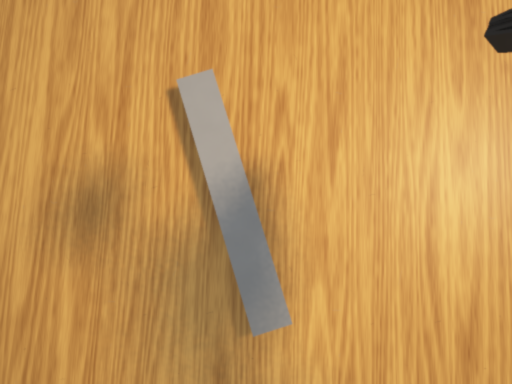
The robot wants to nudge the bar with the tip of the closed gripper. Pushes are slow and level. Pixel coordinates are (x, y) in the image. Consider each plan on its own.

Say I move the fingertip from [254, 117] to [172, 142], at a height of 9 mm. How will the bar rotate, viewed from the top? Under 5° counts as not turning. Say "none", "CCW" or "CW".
CCW

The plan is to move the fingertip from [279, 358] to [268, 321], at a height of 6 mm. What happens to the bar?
It slides along with almost no turn.

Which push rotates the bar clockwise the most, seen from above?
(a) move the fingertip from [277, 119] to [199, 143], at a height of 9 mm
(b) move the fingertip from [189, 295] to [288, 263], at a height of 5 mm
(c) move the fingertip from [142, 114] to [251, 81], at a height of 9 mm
(c)

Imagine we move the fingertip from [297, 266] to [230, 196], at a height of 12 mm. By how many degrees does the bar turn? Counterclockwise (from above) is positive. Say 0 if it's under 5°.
-10

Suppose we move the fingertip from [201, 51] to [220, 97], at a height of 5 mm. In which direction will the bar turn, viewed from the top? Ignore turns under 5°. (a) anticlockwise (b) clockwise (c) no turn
c

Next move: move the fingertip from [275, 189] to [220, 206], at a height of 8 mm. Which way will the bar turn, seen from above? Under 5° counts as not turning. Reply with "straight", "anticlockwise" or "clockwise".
clockwise

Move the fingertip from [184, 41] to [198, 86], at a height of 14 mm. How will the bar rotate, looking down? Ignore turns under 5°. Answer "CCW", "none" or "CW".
none
